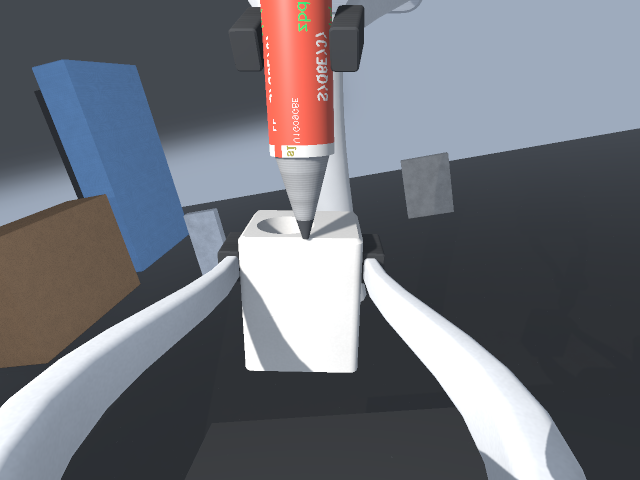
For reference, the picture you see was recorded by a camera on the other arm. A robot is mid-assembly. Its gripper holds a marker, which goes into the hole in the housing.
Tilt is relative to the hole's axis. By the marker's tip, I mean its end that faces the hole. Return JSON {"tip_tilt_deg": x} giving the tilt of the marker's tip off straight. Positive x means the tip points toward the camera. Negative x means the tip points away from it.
{"tip_tilt_deg": 2.1}

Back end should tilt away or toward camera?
toward

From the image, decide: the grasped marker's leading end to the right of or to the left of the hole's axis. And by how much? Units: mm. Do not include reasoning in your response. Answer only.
Right, 6.5 mm

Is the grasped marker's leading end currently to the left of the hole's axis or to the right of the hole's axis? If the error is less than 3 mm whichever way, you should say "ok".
Right

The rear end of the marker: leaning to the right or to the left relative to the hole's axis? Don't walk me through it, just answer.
Left

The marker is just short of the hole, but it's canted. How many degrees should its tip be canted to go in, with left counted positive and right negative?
+2.0°

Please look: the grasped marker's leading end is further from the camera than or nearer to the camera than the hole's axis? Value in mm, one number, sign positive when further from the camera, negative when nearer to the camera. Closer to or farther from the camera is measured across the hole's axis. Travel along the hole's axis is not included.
-15.3

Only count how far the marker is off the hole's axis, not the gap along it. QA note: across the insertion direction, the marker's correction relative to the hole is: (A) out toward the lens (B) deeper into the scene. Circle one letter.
B

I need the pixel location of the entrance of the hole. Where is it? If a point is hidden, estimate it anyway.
(285, 224)

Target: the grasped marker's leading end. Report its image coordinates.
(305, 238)

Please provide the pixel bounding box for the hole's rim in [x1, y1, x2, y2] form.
[256, 216, 314, 233]

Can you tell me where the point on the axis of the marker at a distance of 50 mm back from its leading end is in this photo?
(298, 66)

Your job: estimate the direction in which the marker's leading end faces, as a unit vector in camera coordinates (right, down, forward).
[0.03, 0.96, 0.29]

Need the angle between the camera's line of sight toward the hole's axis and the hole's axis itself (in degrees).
72.5 degrees

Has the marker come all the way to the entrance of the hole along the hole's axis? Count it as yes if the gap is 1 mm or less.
Yes

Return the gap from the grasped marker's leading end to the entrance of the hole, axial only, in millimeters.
0.2 mm

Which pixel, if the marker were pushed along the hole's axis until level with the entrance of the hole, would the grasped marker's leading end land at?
(305, 239)

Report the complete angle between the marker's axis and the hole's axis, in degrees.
3.0 degrees
